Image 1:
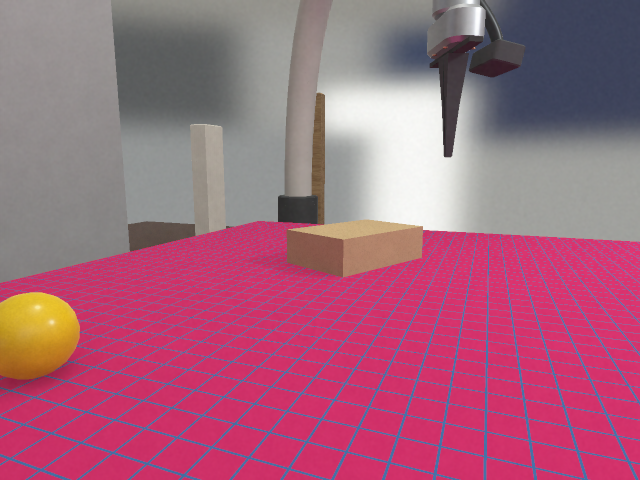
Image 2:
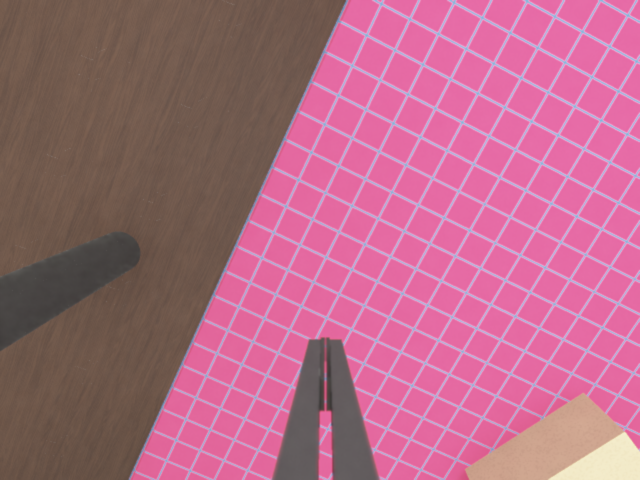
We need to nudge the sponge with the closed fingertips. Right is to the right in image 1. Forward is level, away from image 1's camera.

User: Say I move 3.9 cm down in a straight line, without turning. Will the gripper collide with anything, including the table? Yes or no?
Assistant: No
